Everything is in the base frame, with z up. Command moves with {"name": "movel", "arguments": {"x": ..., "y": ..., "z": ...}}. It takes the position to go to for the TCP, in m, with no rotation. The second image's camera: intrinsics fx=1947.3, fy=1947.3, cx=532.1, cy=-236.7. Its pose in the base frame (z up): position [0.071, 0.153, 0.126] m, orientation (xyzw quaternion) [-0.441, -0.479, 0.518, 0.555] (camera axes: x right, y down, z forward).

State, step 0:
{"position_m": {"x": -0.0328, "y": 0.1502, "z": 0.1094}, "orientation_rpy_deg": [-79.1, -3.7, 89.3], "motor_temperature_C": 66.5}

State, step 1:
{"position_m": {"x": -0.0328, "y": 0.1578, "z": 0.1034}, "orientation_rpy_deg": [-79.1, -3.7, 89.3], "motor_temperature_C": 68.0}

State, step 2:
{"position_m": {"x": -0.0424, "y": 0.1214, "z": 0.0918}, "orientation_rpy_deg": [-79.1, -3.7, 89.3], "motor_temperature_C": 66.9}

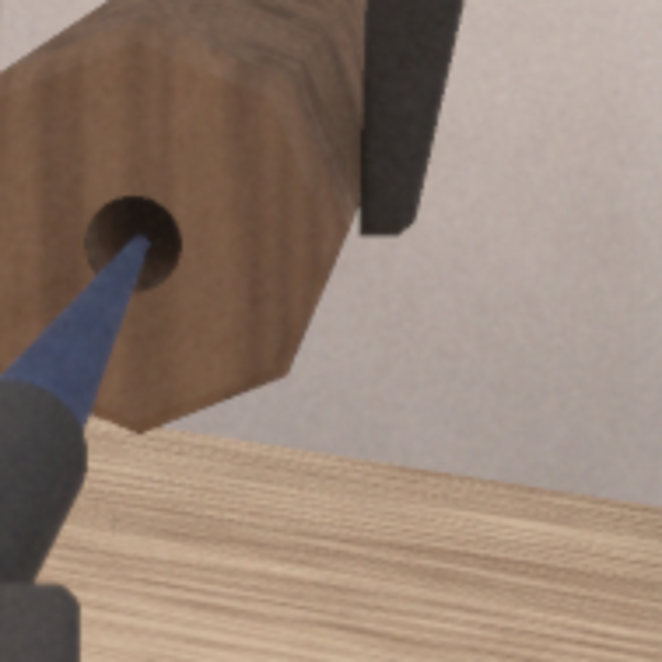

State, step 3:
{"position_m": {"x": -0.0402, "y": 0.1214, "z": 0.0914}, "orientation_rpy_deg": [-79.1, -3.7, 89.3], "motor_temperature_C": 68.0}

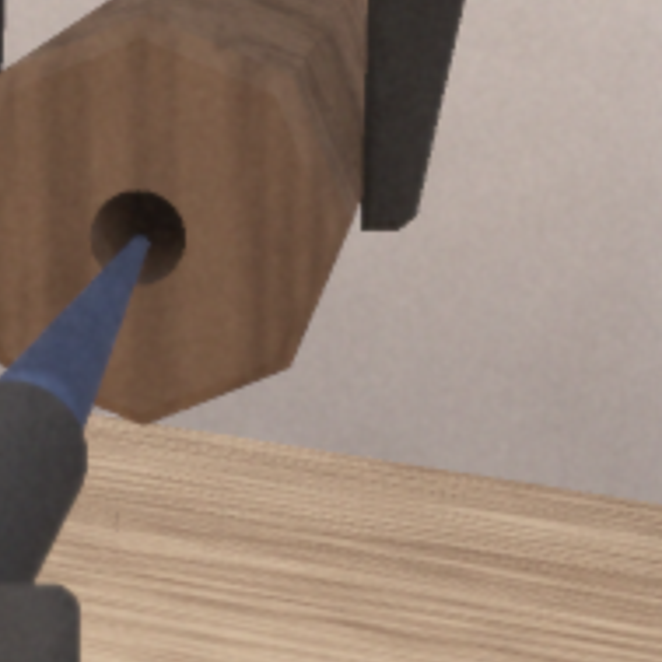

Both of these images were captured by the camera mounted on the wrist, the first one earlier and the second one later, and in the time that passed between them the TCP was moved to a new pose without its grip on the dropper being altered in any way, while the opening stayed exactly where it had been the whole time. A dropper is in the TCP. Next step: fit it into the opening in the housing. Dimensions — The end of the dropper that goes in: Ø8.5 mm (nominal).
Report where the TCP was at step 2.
{"x": -0.0424, "y": 0.1214, "z": 0.0918}

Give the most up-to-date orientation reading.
[-79.1, -3.7, 89.3]

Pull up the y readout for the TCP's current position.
0.1214
